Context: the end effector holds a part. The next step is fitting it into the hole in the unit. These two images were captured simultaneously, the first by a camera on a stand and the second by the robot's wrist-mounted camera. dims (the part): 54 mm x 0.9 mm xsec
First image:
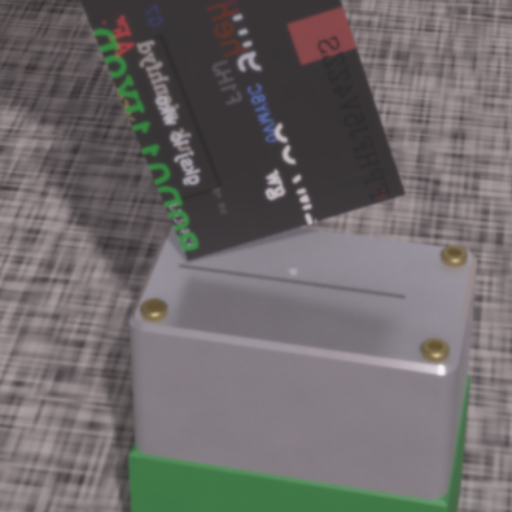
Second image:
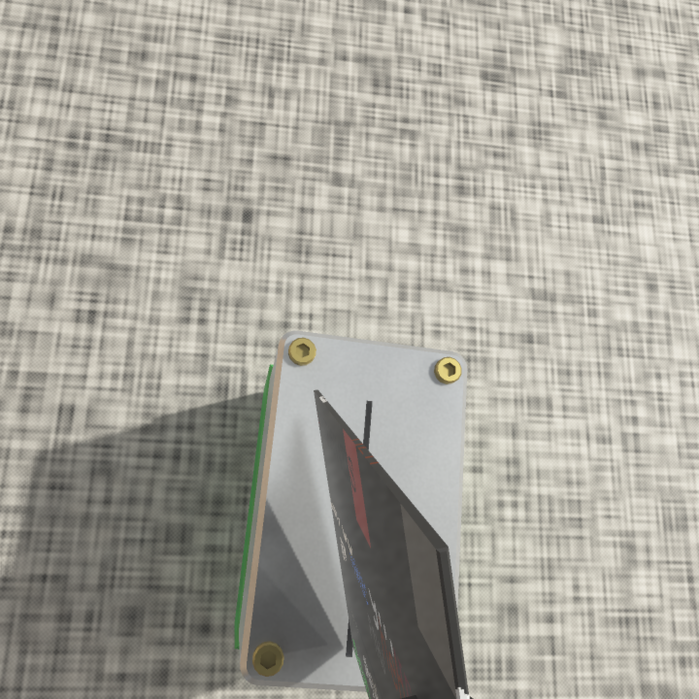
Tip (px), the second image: (335, 520)
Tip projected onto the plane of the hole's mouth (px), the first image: (295, 263)
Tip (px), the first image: (296, 227)
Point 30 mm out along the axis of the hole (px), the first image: (291, 177)
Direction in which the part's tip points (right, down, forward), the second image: [-0.14, -0.06, 0.99]
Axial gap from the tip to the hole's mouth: 10.6 mm
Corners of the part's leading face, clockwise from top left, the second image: (314, 396), (318, 396), (356, 639), (351, 640)
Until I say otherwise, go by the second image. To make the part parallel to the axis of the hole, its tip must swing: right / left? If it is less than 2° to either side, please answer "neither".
neither
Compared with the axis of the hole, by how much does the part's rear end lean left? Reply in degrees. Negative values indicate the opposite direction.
1
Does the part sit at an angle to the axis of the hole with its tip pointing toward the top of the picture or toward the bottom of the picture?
Up
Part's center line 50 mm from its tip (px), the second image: (387, 648)
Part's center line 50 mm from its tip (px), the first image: (229, 50)
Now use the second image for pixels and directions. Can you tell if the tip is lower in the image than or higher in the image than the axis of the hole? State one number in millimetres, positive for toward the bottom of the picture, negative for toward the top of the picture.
-0.5
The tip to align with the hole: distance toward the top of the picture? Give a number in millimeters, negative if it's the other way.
-0.5
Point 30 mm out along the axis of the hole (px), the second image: (391, 523)
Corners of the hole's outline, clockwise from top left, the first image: (182, 264), (401, 294), (400, 298), (181, 267)
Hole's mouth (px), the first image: (290, 280)
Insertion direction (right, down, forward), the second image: [-0.16, 0.25, 0.96]
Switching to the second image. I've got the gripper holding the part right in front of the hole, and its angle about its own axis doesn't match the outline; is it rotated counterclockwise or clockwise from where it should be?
It's rotated 17° counterclockwise from where it should be.
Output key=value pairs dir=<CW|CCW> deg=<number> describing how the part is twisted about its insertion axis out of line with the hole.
dir=CCW deg=17
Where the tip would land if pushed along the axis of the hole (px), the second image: (328, 520)
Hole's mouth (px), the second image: (359, 522)
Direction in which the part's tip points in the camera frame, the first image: [0.31, 0.83, 0.46]
